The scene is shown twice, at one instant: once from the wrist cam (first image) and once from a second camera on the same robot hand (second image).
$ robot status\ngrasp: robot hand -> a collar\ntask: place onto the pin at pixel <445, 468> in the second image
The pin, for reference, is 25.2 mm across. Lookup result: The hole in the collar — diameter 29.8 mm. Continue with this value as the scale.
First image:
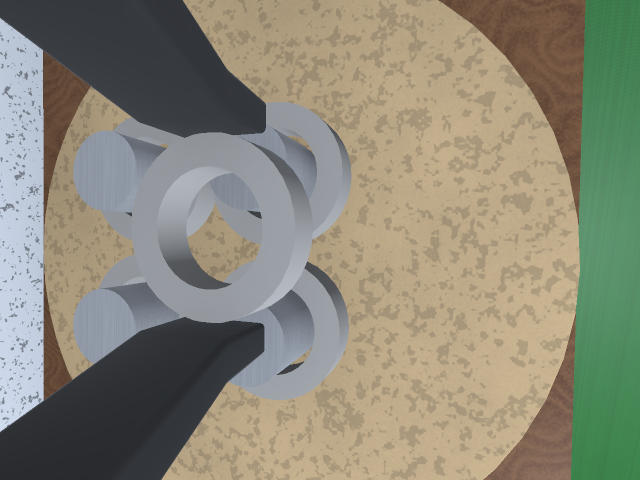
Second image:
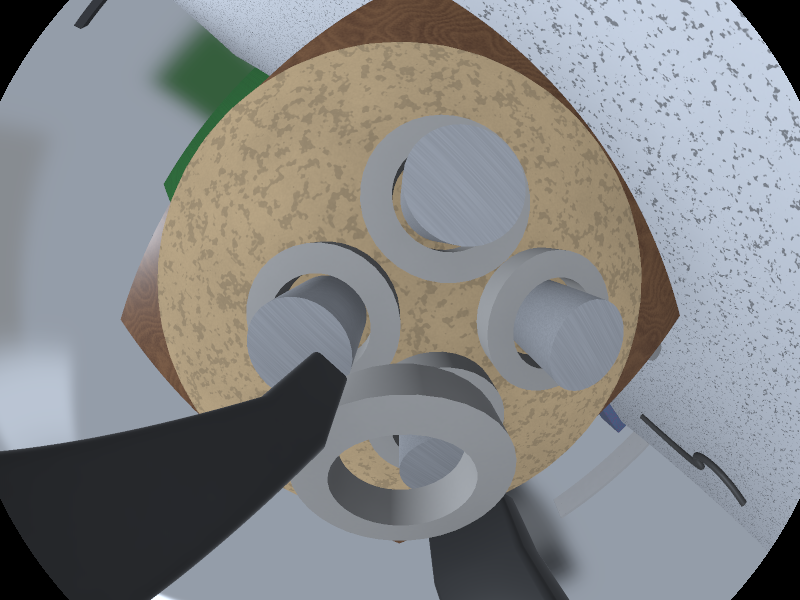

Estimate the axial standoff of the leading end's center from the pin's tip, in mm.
5.4 mm
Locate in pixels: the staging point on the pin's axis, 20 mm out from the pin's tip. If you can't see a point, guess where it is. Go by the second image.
x=456, y=528
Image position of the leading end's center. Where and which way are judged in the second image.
x=401, y=450
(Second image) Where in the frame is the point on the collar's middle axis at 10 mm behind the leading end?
x=402, y=482
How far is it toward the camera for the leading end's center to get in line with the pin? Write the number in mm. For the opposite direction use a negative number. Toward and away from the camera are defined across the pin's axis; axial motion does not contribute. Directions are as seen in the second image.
-14.7
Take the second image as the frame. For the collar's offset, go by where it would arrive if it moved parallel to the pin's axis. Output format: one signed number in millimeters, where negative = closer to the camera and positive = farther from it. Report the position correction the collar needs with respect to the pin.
14.7
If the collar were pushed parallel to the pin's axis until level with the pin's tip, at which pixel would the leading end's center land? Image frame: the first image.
x=242, y=229
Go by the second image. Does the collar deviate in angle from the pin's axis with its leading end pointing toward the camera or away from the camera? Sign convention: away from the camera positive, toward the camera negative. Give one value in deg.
1
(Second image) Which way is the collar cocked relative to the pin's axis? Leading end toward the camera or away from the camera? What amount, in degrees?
away, 1°
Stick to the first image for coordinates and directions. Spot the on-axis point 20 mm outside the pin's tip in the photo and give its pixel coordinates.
x=204, y=150
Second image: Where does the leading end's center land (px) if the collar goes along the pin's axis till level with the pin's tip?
x=401, y=435
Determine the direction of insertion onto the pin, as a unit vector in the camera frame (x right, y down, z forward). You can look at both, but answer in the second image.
[-0.01, -0.23, 0.97]
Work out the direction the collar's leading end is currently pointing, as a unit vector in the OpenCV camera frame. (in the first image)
[0.32, -0.03, 0.95]
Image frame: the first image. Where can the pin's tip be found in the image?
x=245, y=164
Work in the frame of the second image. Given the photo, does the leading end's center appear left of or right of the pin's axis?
left
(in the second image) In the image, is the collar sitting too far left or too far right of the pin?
Left
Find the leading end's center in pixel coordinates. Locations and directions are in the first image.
x=232, y=228
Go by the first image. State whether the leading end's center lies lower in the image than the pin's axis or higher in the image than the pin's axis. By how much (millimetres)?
lower, 17.8 mm
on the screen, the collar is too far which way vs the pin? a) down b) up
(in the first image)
a
